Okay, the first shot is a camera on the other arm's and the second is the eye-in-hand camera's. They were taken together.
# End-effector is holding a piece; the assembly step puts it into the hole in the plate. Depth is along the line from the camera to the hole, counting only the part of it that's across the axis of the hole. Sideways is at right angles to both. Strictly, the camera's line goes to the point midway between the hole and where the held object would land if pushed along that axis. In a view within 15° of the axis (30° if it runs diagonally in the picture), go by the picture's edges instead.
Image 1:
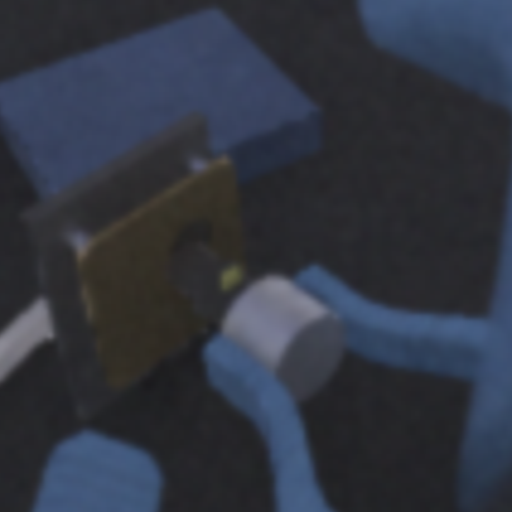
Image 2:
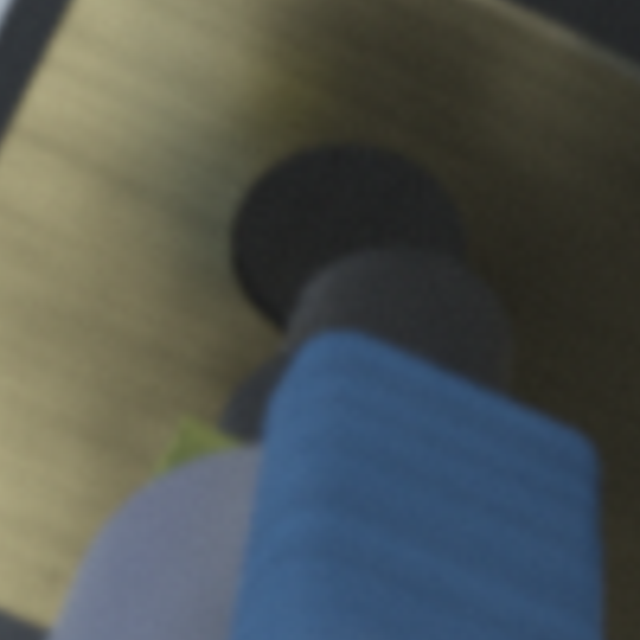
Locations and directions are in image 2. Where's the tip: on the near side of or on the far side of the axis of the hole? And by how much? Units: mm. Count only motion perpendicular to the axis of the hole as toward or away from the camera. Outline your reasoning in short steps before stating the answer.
Image 2: tip at x=404, y=343, hole at x=348, y=249
Image 1: tip at x=185, y=263, hole at x=191, y=241
Let g be the gap along the axis, d the offset away from image 2's camera, and s the offset to the right in image 2
s ≈ 3.6 mm
In image 2 it looks 4.6 mm out along the axis: 0.48 g + 0.88 d - 0.02 s = 4.6
In image 1 it looks 2.3 mm out along the axis: 0.8 g - 0.08 d + 0.59 s = 2.3
Solving: g = 0.7 mm, d = 4.9 mm
=> 4.9 mm to the far side

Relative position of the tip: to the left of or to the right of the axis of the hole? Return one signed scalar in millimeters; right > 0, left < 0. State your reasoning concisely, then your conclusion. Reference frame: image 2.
Tip at x=404, y=343, hole at x=348, y=249
Gap along the axis ≈ 0.7 mm
Pushed straight in, it lands at x=404, y=337
Its miss has a component of 66.0 px right
Scale that way ≈ 18.58 px/mm
Offset = 66.0 / 18.58 = 3.6 mm
=> 3.6

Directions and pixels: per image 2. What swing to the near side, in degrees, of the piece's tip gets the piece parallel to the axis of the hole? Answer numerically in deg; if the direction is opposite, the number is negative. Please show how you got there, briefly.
If it were straight, the piece would be seen about 30° from end-on
It's seen about 30° from end-on
Its back end leans 30 - 30 = 0°
=> 0
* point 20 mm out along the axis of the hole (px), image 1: x=243, y=282
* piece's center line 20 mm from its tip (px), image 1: x=234, y=301
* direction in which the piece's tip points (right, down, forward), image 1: [-0.70, -0.33, 0.64]
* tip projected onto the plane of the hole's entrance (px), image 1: x=183, y=262

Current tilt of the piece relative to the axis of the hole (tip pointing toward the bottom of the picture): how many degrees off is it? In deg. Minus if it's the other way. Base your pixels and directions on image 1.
1

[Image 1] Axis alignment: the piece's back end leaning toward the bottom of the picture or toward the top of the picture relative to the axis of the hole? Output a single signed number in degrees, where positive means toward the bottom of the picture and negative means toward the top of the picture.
-1
